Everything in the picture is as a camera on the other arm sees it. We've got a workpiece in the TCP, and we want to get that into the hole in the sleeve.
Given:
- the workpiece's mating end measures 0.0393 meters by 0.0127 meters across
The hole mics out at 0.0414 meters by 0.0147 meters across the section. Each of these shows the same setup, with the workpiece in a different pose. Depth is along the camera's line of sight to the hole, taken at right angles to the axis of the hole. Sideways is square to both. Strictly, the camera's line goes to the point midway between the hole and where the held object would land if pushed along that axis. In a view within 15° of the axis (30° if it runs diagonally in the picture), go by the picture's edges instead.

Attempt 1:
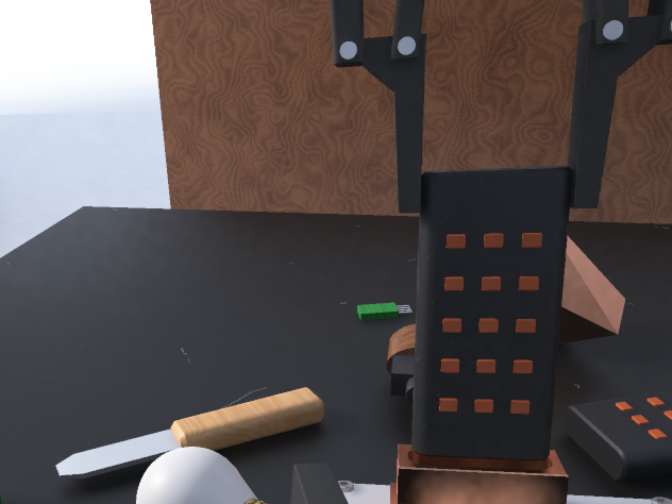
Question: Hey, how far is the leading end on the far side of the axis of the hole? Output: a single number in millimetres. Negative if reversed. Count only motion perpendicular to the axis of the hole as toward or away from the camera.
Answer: 0.0

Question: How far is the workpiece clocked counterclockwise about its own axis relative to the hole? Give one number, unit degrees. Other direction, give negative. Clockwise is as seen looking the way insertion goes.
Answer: 0

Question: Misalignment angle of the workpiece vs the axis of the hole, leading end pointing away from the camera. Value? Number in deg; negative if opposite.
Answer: 0

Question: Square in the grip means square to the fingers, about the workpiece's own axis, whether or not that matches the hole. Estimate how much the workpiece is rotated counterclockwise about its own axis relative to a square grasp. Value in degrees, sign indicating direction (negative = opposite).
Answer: 0

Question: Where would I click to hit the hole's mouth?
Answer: [478, 458]

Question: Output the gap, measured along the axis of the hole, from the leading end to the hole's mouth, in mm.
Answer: 2.0

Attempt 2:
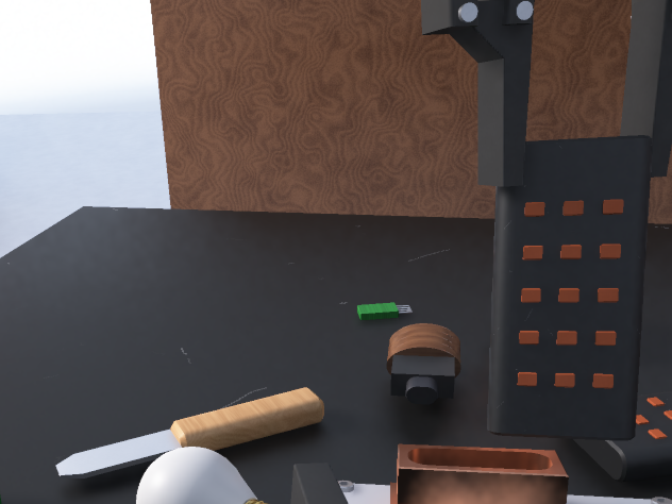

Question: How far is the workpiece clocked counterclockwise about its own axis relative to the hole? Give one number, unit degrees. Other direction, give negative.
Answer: -3

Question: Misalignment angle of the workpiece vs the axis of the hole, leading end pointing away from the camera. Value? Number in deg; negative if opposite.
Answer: -9

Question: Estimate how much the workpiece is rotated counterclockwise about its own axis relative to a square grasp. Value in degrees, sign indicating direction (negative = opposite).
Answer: -26

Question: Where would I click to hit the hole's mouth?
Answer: [478, 458]

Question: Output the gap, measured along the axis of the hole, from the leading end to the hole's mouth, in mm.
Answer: 9.4

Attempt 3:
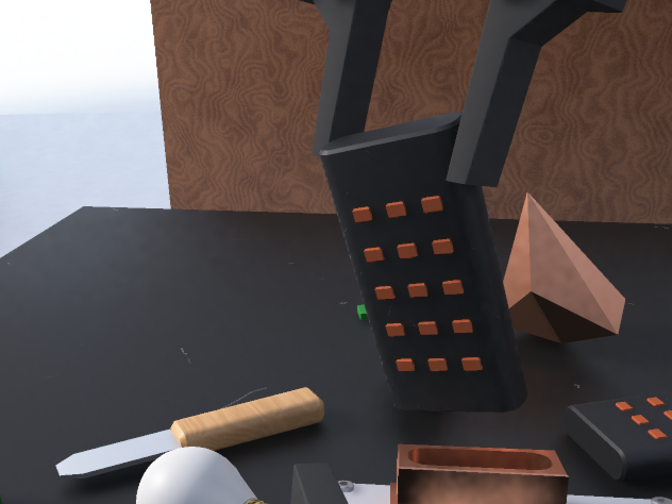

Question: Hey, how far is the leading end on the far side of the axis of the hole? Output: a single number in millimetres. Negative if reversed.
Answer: -2.6

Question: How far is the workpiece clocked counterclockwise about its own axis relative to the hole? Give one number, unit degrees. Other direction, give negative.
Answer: -24

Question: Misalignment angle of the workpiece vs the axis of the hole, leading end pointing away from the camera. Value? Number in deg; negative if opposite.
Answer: 15

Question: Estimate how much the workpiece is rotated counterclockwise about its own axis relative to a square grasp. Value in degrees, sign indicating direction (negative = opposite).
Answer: 19

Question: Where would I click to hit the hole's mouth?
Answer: [478, 458]

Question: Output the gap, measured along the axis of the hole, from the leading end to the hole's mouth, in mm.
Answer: 18.8

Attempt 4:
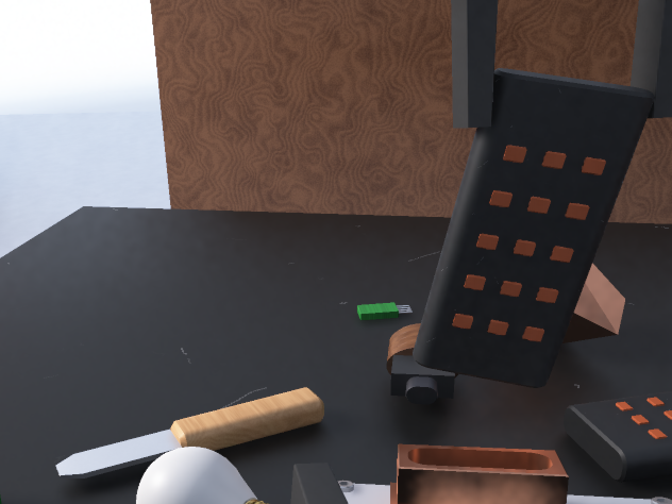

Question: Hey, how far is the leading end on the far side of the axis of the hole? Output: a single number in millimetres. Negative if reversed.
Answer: 4.1

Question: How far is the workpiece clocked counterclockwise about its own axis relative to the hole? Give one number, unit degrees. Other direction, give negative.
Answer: 3

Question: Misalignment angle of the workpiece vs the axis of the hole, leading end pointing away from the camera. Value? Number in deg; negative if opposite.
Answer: 9

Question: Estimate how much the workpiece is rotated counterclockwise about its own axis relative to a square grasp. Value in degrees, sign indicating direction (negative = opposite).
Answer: -10

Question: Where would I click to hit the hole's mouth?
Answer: [478, 458]

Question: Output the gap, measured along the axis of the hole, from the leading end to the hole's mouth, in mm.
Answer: 26.9

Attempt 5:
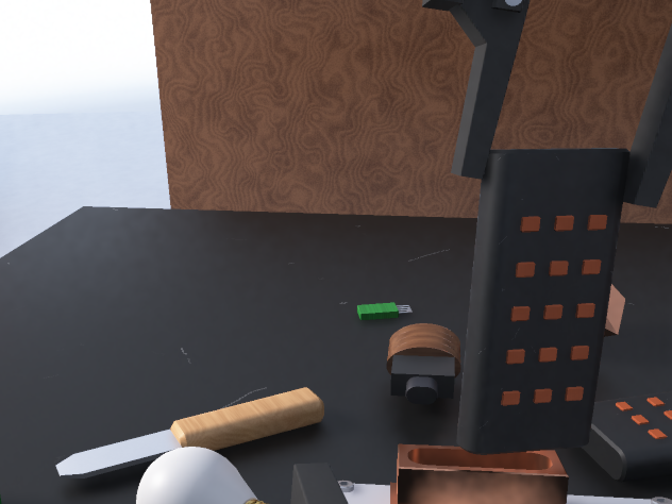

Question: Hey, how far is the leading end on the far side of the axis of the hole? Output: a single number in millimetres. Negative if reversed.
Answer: -3.8

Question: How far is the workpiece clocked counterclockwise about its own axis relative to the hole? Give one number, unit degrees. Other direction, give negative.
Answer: 25

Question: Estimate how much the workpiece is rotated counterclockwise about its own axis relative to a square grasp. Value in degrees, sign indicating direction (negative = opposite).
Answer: 18

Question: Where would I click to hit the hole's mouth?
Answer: [478, 458]

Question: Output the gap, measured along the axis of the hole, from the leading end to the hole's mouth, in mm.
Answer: 7.0

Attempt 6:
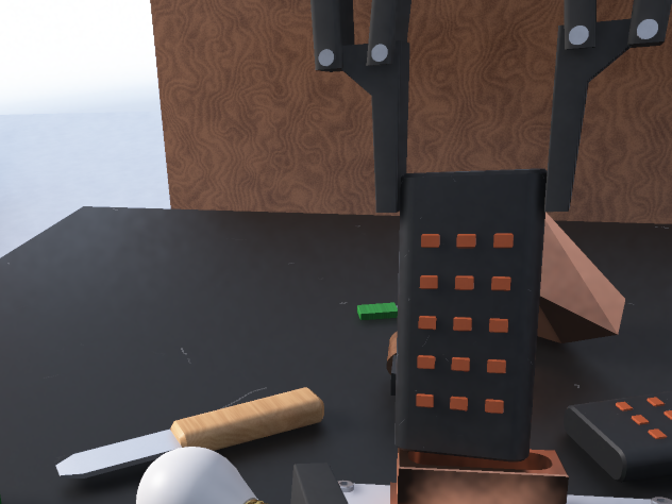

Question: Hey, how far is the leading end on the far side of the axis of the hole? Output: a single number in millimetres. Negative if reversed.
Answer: 1.7

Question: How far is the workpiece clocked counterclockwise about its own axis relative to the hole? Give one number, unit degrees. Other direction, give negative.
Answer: -12

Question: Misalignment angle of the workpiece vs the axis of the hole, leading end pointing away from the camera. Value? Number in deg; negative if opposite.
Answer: -1

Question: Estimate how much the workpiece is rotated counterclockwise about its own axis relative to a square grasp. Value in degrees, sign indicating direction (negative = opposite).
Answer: 0

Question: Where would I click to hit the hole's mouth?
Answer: [478, 458]

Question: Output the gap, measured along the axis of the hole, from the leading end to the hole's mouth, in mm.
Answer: 1.5

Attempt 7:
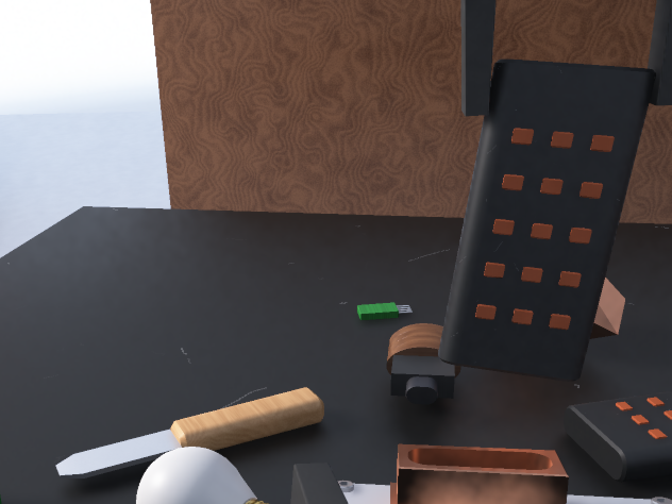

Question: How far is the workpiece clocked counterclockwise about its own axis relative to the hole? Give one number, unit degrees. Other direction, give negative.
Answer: 0

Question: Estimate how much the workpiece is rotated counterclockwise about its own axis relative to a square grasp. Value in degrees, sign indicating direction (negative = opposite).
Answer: 0

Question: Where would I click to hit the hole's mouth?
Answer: [478, 458]

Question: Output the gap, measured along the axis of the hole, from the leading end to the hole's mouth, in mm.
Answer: 28.8

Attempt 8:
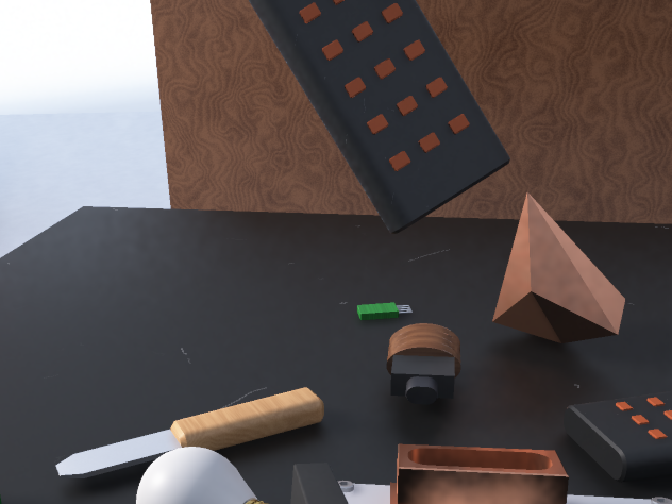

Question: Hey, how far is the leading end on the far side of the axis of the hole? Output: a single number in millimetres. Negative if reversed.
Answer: 4.1

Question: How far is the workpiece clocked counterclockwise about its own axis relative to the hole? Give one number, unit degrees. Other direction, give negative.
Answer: 22

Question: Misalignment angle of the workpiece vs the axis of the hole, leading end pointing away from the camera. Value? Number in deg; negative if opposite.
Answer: -1

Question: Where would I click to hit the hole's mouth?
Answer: [478, 458]

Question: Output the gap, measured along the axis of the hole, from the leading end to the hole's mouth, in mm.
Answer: 77.8
